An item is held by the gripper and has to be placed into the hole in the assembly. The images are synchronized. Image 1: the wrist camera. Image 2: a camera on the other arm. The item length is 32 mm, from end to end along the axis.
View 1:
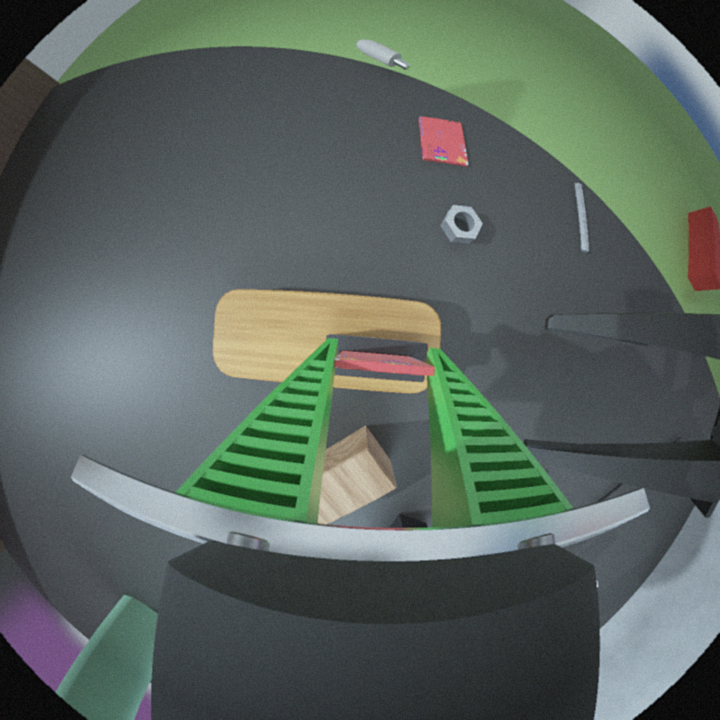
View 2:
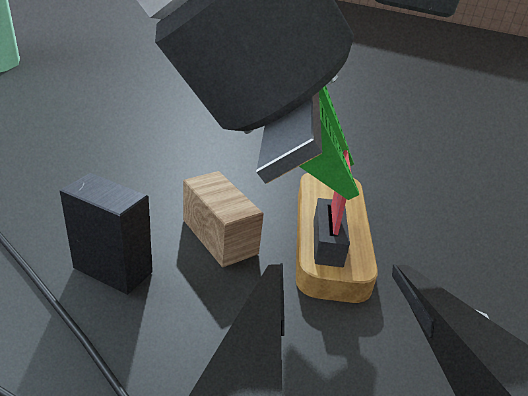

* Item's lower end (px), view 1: (376, 356)
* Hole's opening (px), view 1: (376, 358)
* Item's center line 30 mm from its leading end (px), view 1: (384, 366)
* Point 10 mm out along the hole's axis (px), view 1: (378, 361)
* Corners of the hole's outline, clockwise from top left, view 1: (339, 350), (412, 356), (411, 366), (339, 360)
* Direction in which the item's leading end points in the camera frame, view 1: [0.00, -0.09, 1.00]
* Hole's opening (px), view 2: (332, 219)
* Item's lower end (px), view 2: (334, 219)
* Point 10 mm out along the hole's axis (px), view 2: (336, 202)
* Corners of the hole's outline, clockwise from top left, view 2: (328, 204), (335, 205), (337, 236), (330, 235)
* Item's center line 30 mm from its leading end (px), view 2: (346, 166)
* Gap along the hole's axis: 0 mm
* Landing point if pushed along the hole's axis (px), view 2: (334, 220)
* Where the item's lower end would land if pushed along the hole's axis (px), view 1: (376, 356)
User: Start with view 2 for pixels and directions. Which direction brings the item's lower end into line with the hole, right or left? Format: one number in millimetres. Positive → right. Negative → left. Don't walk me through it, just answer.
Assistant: -1
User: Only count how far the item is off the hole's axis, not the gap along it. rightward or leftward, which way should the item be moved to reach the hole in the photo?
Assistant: leftward
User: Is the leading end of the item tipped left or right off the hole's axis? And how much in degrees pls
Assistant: 0°
